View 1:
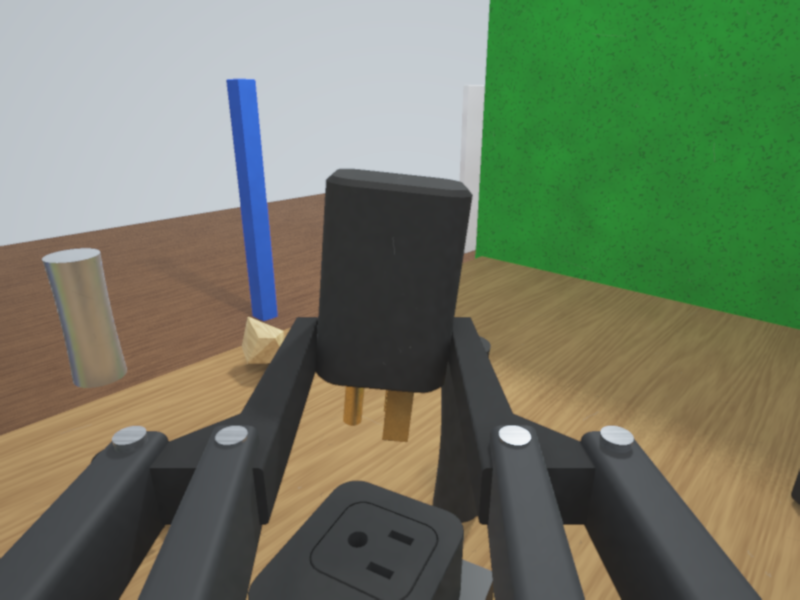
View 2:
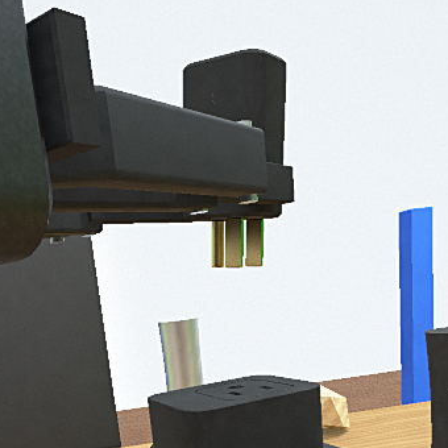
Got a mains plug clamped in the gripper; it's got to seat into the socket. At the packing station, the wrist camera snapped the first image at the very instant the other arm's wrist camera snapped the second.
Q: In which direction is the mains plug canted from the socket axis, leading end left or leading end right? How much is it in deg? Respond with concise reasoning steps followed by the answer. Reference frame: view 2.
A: Leading end at [231, 267]
50 mm back along its center line: [233, 105]
If it were straight, that would be at [217, 108]
The difference has a component of 15.8 px right
At about 3.12 px/mm, that's 15.8 / 3.12 = 5.1 mm
Its top leans asin(5.1 / 50) = 6° that way, so its leading end points left
So: 6° left

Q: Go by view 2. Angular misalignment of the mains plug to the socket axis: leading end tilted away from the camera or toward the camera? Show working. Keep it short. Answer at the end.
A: If it were straight, the mains plug would be seen about 91° from end-on
It's seen about 89° from end-on
Its top leans 91 - 89 = 2° toward the camera, so its leading end points away from the camera
So: Away

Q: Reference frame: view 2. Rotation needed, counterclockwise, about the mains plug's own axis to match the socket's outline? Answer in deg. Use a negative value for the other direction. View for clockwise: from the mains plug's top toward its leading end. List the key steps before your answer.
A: Across its leading end, its midline runs from [212, 267] to [251, 267]
Matched to the socket, that would run from [220, 267] to [243, 267]
So it's rolled about 27° counterclockwise
So: -27

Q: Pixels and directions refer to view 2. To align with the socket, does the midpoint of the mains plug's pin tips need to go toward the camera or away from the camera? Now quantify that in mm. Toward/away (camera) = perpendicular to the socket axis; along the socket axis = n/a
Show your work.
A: View 2: leading end at [231, 267], socket at [243, 388]
View 1: leading end at [375, 423], socket at [375, 546]
Let g be the gap along the axis, d the offset away from view 2's camera, and s the offset to the right in view 2
s ≈ -0.3 mm
In view 2 it looks 42.4 mm out along the axis: 0.98 g + 0.18 d = 42.4
In view 1 it looks 28.3 mm out along the axis: 0.68 g + 0.63 d + 0.36 s = 28.3
Solving: g = 43.6 mm, d = -2.0 mm
So: 2.0 mm away
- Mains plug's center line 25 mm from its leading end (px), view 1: [384, 334]
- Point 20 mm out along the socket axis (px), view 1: [374, 491]
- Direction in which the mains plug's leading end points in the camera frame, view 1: [-0.10, 0.94, 0.34]
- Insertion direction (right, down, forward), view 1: [0.00, 0.93, 0.37]
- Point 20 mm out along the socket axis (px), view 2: [238, 334]
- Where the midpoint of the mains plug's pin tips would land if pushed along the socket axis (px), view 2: [242, 389]
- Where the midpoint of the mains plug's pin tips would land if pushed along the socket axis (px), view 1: [377, 551]
